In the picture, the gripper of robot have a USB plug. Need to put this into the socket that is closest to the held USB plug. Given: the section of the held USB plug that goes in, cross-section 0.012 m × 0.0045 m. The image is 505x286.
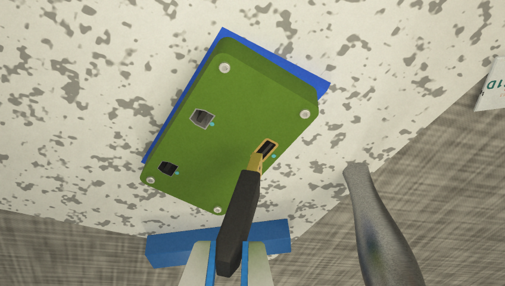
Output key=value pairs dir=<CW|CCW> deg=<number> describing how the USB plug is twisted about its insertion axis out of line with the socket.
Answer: dir=CCW deg=32
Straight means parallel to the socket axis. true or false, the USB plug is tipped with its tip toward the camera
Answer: false
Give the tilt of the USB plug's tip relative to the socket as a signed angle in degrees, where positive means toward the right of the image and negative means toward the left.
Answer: +9°
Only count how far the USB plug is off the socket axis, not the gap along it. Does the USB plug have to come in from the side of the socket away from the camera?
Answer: No
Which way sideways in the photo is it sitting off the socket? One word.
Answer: left
